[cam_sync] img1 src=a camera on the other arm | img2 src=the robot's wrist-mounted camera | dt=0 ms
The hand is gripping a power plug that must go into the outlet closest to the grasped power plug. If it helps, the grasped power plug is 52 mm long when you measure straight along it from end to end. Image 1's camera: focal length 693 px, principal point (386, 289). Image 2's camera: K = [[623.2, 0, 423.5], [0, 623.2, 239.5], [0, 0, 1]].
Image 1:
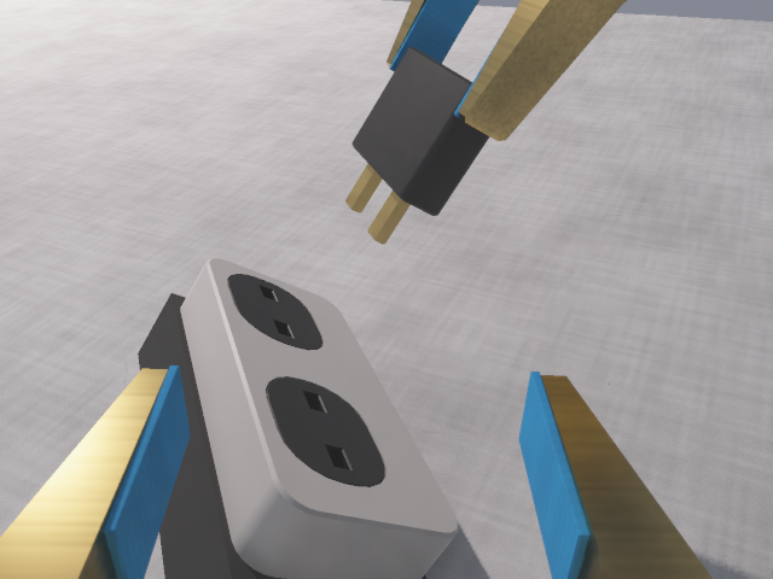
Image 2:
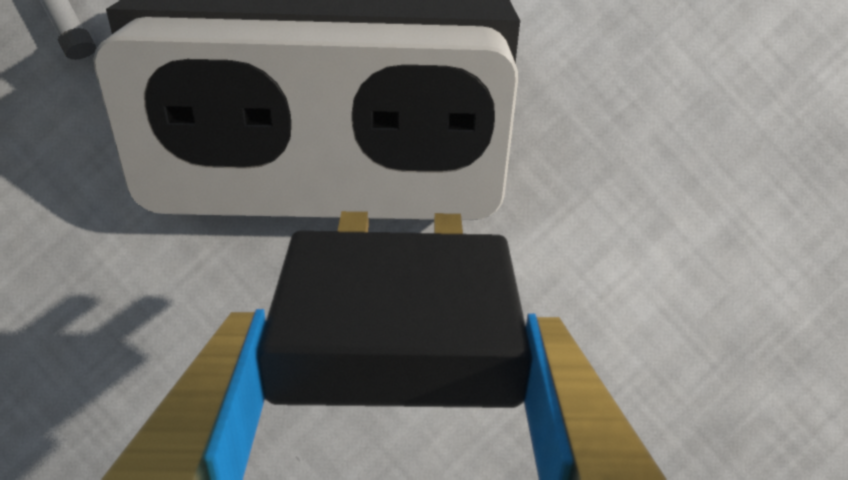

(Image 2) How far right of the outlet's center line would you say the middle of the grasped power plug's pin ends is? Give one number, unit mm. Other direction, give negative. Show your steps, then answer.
Leading end at (401, 218), outlet at (423, 121)
Gap along the axis ≈ 40.9 mm
Pushed straight in, it lands at (404, 144)
Its miss has a component of 18.9 px left
Scale that way ≈ 3.44 px/mm
Offset = 18.9 / 3.44 = 5.5 mm
So: -5.5
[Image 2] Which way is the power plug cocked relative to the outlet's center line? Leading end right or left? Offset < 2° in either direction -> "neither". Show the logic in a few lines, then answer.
Leading end at (401, 218)
50 mm back along its center line: (395, 372)
If it were straight, that would be at (395, 372)
The difference has a component of 0.0 px right
At about 5.79 px/mm, that's 0.0 / 5.79 = 0.0 mm
Its back end leans asin(0.0 / 50) = 0° that way
So: neither
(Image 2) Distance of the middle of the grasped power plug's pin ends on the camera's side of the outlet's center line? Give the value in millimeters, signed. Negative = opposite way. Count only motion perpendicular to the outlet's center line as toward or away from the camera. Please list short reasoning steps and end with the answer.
Image 2: leading end at (401, 218), outlet at (423, 121)
Image 1: leading end at (363, 222), outlet at (275, 310)
Let g be the gap along the axis, d the offset away from image 2's camera, and s the offset to the right in image 2
s ≈ -5.5 mm
In image 2 it looks 22.7 mm out along the axis: 0.4 g + 0.92 d + 0.03 s = 22.7
In image 1 it looks 37.2 mm out along the axis: 0.92 g + 0.18 d + 0.34 s = 37.2
Solving: g = 41.1 mm, d = 7.0 mm
So: -7.0
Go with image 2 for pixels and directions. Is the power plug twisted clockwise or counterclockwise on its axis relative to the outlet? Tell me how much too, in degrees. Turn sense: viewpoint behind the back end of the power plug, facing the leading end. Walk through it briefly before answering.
Across its leading end, its midline runs from (341, 217) to (460, 219)
Matched to the outlet, that would run from (341, 217) to (460, 219)
So it's rolled about 0°
So: 0°
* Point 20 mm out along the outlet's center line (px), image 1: (306, 260)
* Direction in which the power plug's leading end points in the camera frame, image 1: [-0.53, 0.80, 0.28]
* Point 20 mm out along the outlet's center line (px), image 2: (423, 152)
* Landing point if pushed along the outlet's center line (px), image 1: (298, 325)
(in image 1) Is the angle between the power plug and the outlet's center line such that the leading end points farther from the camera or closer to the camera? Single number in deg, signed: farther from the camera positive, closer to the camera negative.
0
